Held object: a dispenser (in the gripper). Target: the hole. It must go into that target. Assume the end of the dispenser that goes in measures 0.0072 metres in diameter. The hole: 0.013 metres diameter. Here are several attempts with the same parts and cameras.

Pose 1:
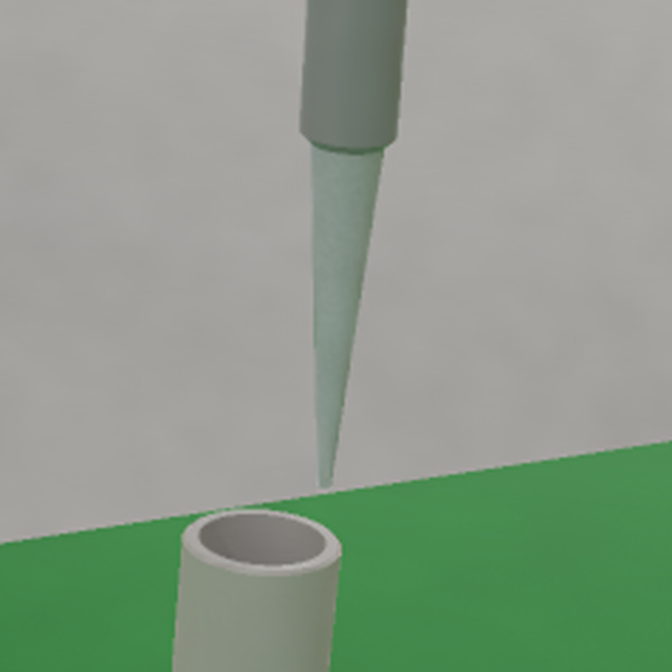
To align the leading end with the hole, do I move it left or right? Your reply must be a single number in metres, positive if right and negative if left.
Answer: -0.006
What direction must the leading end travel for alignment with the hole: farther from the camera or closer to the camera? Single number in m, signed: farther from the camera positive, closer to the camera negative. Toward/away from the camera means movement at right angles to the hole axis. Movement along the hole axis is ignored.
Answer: 0.001
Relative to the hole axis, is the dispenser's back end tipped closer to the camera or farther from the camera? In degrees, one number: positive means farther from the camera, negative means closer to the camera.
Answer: -3.3

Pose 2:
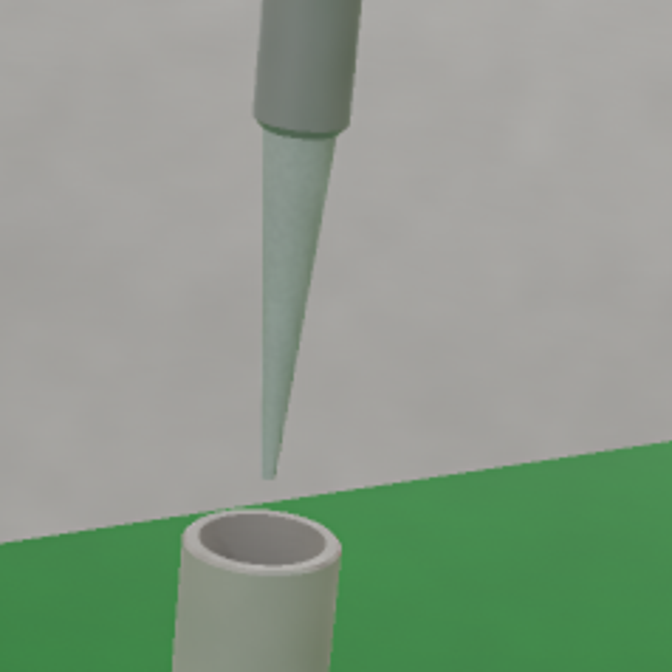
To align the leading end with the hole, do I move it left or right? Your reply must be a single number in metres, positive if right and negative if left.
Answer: 0.000
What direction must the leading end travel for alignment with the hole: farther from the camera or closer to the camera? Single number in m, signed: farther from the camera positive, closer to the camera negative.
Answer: 0.000
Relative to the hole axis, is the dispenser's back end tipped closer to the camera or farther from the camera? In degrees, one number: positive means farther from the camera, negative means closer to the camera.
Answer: 0.0

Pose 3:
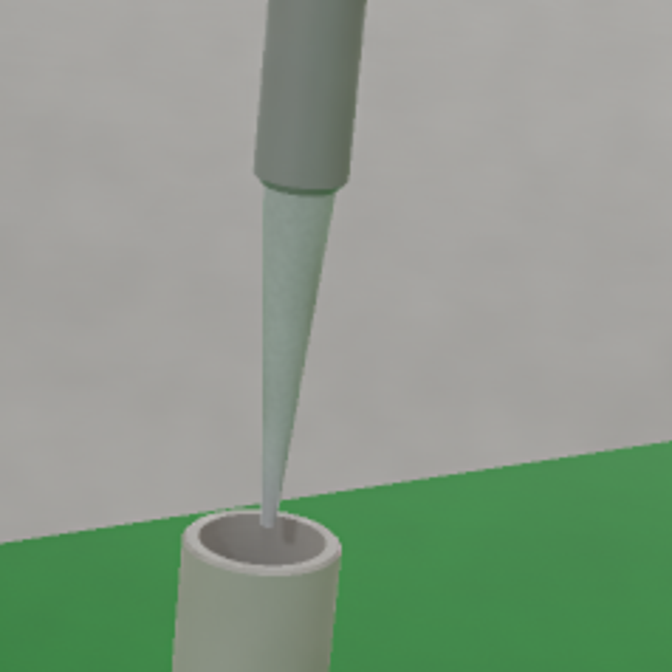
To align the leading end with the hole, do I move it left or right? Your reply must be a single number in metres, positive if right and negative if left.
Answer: 0.000
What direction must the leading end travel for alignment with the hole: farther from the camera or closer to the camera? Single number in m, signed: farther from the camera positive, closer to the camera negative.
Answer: -0.003
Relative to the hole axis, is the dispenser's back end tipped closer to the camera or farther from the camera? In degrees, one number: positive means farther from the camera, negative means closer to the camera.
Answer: 0.2

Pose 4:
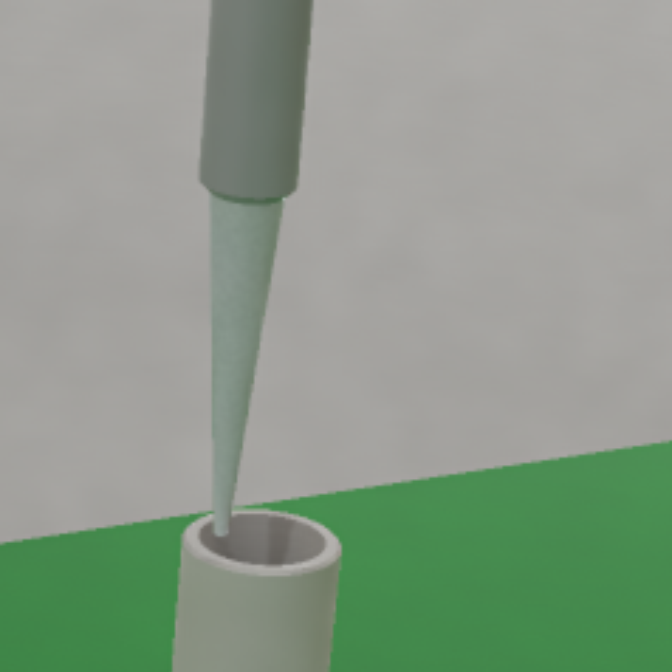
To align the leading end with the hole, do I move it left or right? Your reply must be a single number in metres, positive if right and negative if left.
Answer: 0.004
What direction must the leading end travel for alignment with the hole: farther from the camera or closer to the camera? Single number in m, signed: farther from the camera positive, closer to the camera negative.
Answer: 0.002
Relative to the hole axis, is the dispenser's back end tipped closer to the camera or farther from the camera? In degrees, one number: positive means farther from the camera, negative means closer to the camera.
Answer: -3.0

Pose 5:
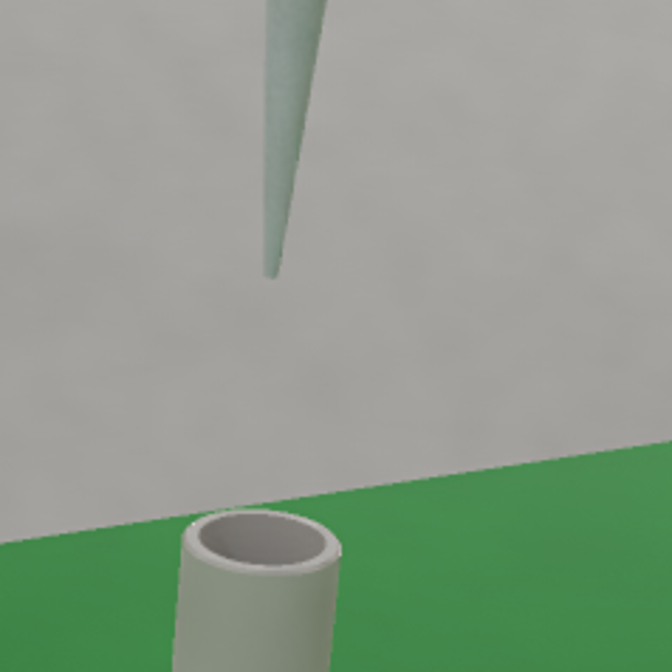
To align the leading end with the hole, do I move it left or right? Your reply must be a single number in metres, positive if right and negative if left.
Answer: 0.002
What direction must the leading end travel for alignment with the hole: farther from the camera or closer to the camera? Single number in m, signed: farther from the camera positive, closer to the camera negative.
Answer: 0.000
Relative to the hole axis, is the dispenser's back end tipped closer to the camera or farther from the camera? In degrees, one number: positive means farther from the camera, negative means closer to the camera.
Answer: -0.1

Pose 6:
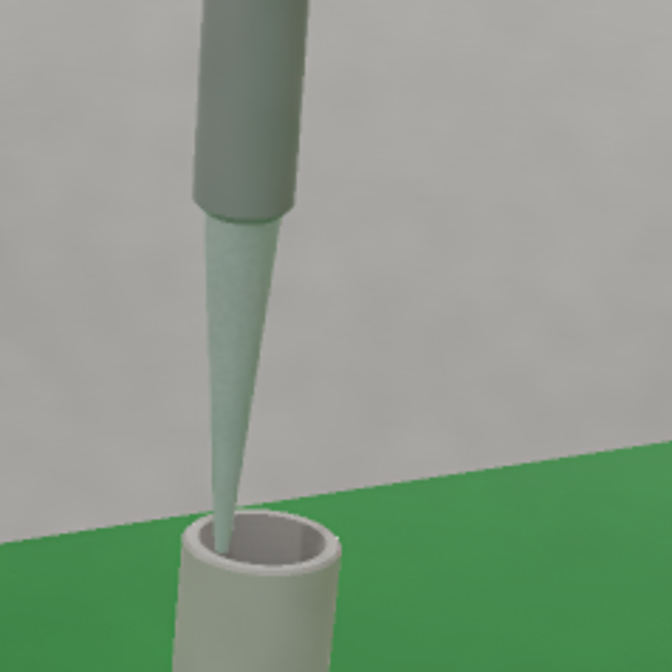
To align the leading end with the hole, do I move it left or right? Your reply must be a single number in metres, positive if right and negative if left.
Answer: 0.004
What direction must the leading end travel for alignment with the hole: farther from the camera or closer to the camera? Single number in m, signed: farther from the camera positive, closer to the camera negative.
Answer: 0.008
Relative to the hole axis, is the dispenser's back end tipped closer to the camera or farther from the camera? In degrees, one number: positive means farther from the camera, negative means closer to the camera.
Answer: -6.7

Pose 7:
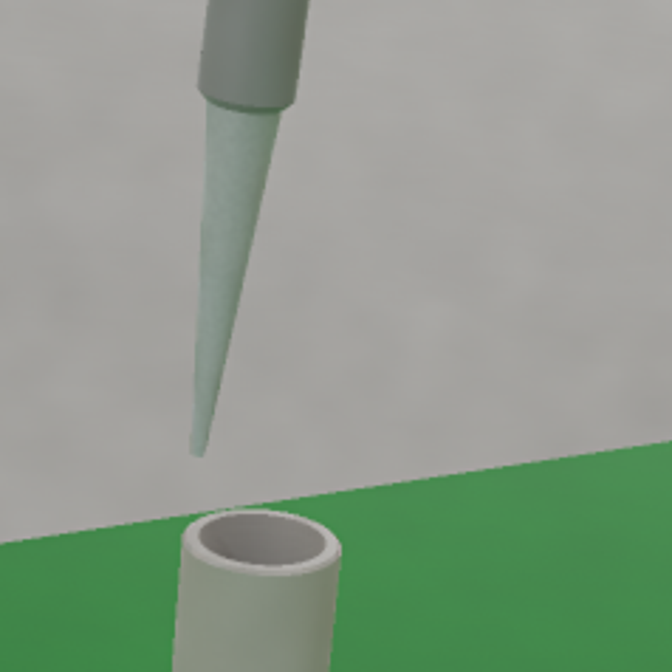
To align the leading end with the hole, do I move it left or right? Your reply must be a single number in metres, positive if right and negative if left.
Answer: 0.007
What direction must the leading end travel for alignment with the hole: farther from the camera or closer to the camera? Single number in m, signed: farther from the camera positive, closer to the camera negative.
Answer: 0.001
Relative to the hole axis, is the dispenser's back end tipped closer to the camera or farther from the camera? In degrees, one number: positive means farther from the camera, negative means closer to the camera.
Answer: -0.6

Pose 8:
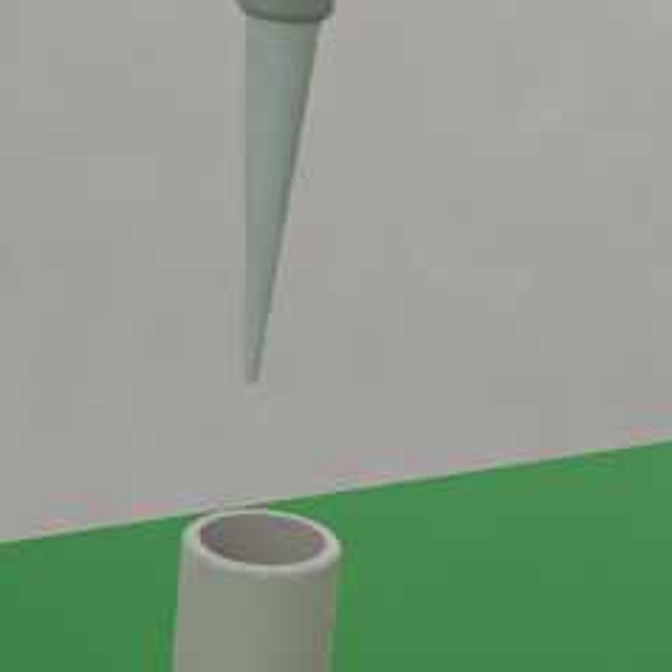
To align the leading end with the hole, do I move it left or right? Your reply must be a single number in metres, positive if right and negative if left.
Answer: 0.003
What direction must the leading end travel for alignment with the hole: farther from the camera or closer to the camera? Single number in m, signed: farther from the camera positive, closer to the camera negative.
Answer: 0.003
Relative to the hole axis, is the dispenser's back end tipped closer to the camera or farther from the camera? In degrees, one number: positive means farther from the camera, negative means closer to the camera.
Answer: 1.2
